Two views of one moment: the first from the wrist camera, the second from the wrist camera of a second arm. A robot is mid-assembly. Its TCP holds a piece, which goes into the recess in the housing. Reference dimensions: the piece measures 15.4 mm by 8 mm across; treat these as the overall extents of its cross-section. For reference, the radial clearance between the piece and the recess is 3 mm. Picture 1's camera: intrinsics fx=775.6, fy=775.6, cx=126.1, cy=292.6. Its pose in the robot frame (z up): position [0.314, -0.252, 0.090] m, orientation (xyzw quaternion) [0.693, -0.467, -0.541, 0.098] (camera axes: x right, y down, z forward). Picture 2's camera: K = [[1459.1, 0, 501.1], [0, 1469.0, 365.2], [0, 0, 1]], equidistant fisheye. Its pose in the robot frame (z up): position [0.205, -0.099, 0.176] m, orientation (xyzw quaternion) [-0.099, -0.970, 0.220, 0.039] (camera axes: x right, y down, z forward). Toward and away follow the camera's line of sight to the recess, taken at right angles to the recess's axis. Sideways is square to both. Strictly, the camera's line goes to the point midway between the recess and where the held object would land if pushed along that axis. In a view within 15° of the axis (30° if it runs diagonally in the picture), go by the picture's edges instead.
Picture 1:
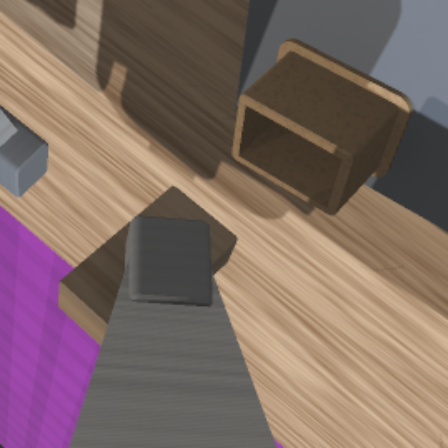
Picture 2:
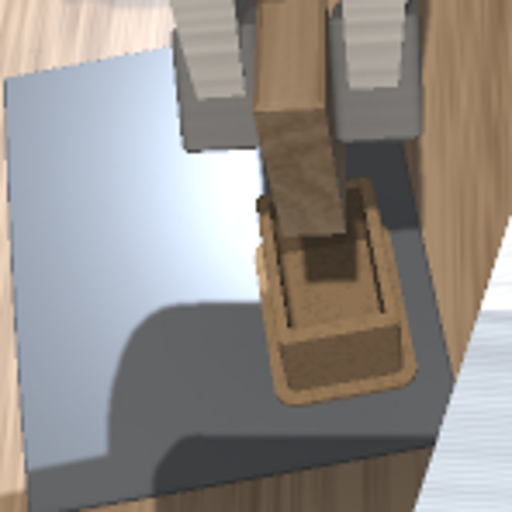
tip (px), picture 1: [203, 221]
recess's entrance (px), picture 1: [286, 157]
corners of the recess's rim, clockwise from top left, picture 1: [245, 105], [342, 159], [327, 208], [238, 155]
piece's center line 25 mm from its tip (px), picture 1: [108, 306]
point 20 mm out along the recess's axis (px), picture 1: [223, 220]
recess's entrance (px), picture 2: [325, 256]
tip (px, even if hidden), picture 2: [315, 185]
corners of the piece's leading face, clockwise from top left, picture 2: [291, 142], [339, 139], [339, 231], [290, 233]
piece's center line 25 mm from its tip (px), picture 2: [294, 74]
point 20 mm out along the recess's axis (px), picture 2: [314, 180]
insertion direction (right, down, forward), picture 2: [-0.03, 0.43, 0.90]
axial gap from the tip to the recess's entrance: 22.7 mm
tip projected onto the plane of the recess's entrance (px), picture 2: [327, 272]
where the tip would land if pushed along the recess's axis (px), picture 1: [275, 150]
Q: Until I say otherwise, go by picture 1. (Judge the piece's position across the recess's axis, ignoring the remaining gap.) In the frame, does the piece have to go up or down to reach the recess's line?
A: It has to go down in the frame.
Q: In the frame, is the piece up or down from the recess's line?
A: It's up from the line in the frame.
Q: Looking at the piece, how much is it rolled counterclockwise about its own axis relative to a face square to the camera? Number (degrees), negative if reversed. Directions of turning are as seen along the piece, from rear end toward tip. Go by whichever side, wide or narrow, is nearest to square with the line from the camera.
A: 15.9
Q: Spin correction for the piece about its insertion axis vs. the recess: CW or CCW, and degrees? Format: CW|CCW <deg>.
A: CCW 8.9
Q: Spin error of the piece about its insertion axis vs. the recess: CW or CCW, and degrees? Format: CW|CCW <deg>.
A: CW 8.9
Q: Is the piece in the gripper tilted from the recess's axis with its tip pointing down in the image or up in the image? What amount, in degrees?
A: down, 2.2 degrees
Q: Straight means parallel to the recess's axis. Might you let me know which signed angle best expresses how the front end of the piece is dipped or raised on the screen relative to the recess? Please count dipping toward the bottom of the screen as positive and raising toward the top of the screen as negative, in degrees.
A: +2.2°
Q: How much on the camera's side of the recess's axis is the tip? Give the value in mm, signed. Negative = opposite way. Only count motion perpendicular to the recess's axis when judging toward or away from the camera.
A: -1.0
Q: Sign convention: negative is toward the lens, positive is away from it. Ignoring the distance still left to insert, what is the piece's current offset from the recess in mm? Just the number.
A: 1.0
